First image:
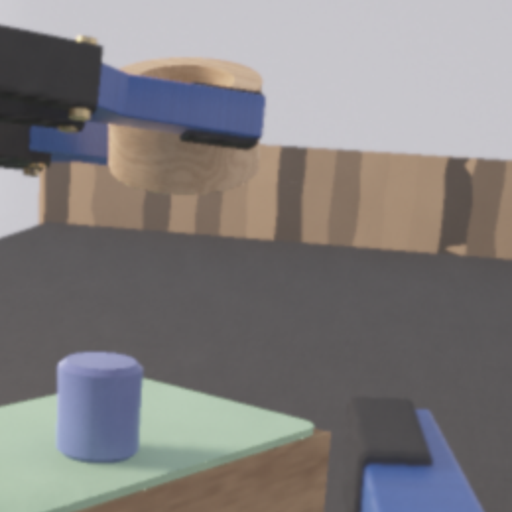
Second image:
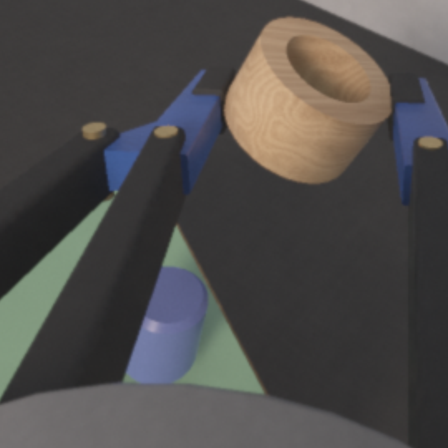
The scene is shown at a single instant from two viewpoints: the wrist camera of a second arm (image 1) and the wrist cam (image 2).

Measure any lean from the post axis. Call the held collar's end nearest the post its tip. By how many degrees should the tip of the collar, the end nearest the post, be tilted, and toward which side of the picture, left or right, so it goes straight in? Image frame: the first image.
3° to the left
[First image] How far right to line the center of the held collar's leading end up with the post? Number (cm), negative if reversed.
-1.90
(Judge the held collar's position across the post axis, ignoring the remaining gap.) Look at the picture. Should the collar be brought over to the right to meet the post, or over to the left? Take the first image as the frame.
left
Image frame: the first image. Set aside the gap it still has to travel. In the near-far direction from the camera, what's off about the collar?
It's too near the camera.
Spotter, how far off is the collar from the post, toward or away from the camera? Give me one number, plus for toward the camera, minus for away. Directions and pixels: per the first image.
+17.6 mm
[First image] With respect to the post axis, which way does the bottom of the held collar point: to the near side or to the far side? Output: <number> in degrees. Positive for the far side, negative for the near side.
16
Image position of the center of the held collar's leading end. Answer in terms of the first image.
(184, 166)
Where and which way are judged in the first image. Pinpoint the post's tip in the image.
(101, 360)
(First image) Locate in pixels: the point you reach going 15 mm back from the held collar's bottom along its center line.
(184, 107)
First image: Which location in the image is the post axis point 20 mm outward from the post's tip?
(104, 287)
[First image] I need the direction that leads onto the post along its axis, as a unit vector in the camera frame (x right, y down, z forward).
[-0.05, 0.97, 0.25]
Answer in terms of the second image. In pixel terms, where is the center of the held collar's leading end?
(288, 126)
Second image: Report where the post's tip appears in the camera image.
(168, 293)
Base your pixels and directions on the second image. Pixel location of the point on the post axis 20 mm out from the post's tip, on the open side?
(177, 242)
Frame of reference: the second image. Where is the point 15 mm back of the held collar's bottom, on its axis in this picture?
(315, 87)
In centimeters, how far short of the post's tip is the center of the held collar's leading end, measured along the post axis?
5.43 cm
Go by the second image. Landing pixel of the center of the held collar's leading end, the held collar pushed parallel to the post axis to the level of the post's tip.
(250, 270)
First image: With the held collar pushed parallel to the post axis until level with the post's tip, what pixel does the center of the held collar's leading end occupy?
(172, 379)
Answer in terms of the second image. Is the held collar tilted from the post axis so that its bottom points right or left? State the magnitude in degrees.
15° left
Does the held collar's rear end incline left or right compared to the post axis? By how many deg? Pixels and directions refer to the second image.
15° right
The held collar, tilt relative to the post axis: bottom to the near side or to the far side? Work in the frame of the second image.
far side
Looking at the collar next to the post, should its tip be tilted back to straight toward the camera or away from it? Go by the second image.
Its tip should be tilted back toward the camera.
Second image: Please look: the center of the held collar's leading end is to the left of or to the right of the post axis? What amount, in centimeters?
2.19 cm right
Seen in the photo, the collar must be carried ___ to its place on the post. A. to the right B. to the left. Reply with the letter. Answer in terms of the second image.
B
